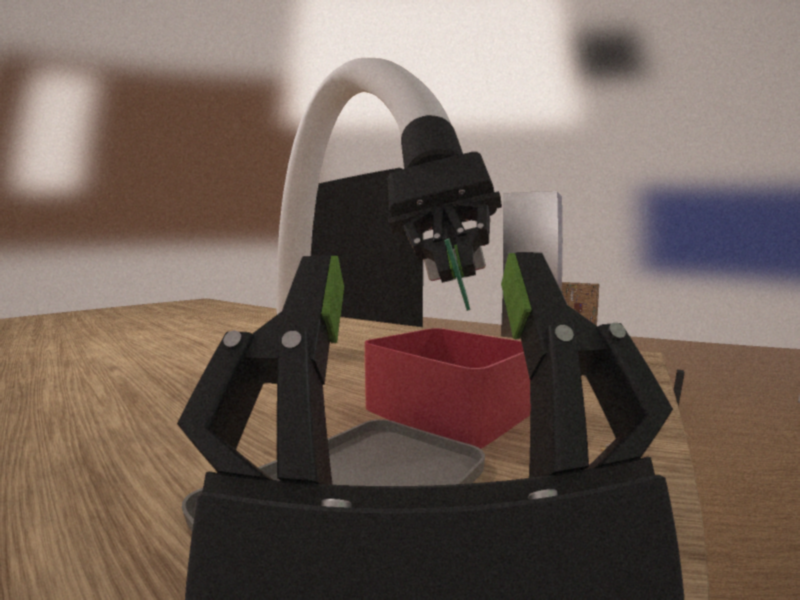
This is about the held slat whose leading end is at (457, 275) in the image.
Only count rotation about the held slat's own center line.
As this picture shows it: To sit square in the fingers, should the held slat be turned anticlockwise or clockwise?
Clockwise
